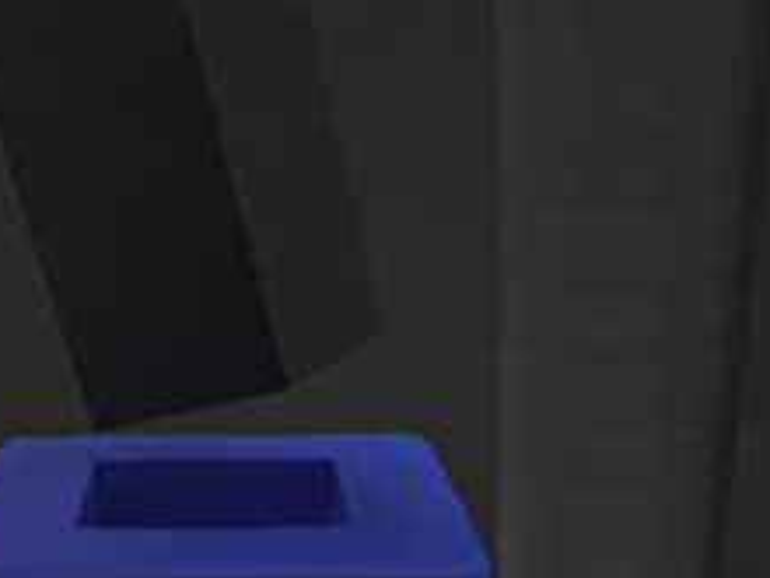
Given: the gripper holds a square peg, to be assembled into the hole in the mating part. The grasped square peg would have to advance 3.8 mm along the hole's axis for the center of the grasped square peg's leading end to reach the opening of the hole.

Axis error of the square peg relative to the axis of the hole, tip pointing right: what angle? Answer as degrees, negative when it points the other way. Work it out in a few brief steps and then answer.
Tip at [241, 380]
10 mm back along its center line: [169, 123]
If it were straight, that would be at [243, 111]
The difference has a component of 74.2 px left
At about 26.05 px/mm, that's 74.2 / 26.05 = 2.8 mm
Its tail end leans asin(2.8 / 10) = 16° that way, so its tip points right
Answer: 16
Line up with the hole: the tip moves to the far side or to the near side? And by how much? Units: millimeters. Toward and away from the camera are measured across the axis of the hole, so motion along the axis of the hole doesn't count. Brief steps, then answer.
Tip at [241, 380], hole at [213, 491]
Gap along the axis ≈ 3.8 mm
Pushed straight in, it lands at [241, 473]
Its miss has a component of 17.6 px to the far side
Scale that way ≈ 6.31 px/mm
Offset = 17.6 / 6.31 = 2.8 mm
Answer: 2.8 mm to the near side
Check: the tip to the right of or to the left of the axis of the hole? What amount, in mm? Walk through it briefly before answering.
Tip at [241, 380], hole at [213, 491]
Gap along the axis ≈ 3.8 mm
Pushed straight in, it lands at [241, 473]
Its miss has a component of 27.8 px right
Scale that way ≈ 23.99 px/mm
Offset = 27.8 / 23.99 = 1.2 mm
Answer: 1.2 mm right
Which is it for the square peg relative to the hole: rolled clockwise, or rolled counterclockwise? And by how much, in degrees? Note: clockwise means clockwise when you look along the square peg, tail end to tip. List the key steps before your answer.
Across its tip, its midline runs from [151, 401] to [339, 358]
Matched to the hole, that would run from [135, 414] to [349, 346]
So it's rolled about 29° clockwise
Answer: 29° clockwise
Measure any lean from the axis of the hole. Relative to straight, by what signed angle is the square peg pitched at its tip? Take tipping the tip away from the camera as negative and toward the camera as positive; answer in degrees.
+4°
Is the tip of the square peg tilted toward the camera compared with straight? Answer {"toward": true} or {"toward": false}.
{"toward": true}
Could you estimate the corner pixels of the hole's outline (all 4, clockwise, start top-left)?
[94, 460], [333, 458], [351, 527], [74, 529]
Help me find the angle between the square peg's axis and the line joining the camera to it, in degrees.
83
